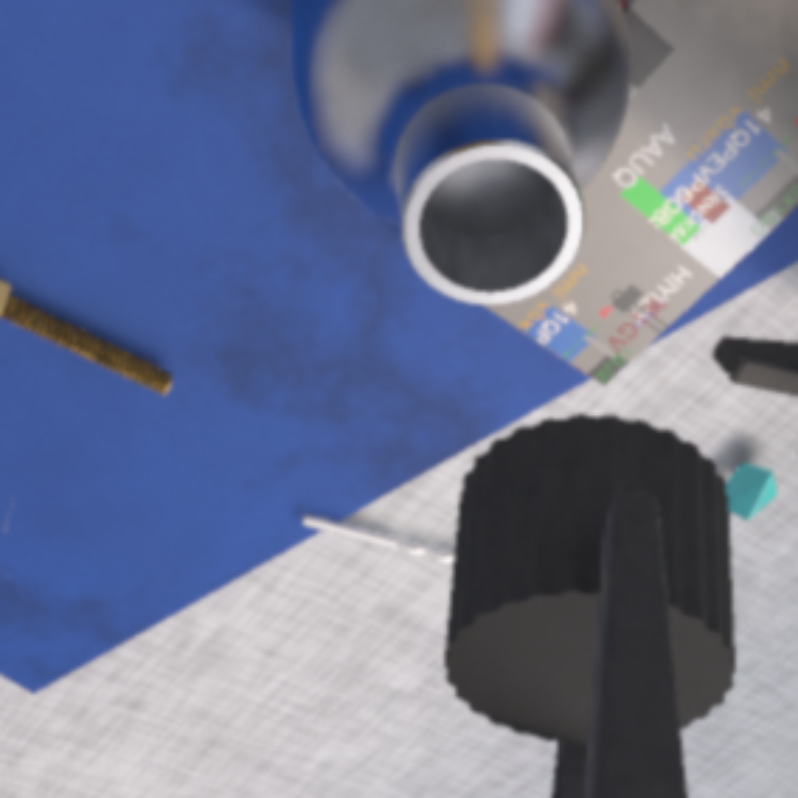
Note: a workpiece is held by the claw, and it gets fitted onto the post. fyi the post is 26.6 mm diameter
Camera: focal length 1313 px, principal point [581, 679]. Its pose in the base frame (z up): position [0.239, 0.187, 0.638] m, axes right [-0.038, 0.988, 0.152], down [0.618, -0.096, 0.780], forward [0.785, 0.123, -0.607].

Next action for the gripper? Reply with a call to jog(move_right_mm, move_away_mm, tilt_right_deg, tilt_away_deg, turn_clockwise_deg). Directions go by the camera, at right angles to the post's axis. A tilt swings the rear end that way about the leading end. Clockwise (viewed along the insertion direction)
jog(-5.2, 0.3, 11, -5, 0)

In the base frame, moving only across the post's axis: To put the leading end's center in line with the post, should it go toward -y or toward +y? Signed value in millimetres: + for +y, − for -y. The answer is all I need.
-5.1

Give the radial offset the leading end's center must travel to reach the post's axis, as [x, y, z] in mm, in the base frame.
[1.2, -5.1, 0.0]

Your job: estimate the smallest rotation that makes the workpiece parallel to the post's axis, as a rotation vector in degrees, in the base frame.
[-10, -7, 0]
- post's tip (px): [494, 228]
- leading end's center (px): [594, 506]
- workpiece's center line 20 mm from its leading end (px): [590, 651]
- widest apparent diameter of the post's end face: 177 px
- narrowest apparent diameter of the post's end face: 156 px
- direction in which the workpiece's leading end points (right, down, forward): [0.03, -0.85, 0.52]
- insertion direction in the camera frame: [-0.15, -0.78, 0.61]
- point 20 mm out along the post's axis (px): [510, 313]
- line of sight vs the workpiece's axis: 51°

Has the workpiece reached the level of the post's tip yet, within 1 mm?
no
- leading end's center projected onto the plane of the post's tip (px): [529, 219]
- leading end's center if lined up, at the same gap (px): [550, 517]
